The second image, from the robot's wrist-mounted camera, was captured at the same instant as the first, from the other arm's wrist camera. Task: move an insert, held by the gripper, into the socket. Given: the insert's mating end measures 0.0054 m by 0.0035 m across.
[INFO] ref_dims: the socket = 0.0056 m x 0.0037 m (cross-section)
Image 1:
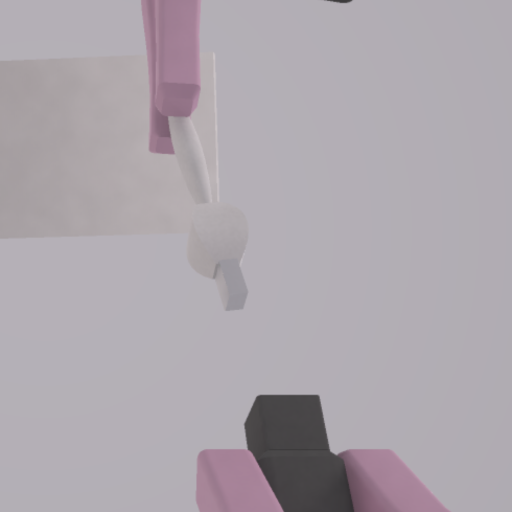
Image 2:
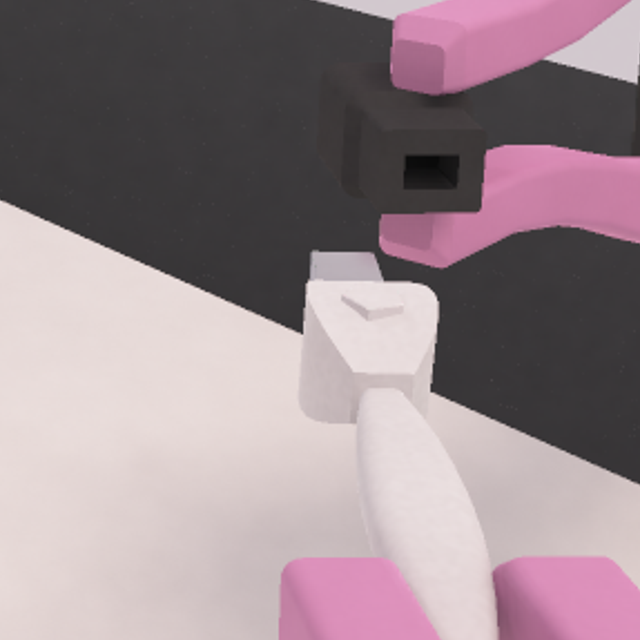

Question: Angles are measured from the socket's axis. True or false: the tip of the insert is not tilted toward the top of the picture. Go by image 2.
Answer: False
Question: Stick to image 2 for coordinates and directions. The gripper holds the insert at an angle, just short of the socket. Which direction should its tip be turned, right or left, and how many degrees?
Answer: Left, 4 degrees
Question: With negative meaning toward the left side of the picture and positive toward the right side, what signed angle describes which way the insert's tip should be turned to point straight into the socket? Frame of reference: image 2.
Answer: -4°
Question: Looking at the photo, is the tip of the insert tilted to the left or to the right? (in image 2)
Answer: To the right.
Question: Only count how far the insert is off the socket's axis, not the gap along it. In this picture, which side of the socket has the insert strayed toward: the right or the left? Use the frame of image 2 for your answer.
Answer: It has strayed toward the left.
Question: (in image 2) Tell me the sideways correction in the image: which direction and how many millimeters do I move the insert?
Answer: Right, 15.5 mm
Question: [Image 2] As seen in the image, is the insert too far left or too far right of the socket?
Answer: Too far left
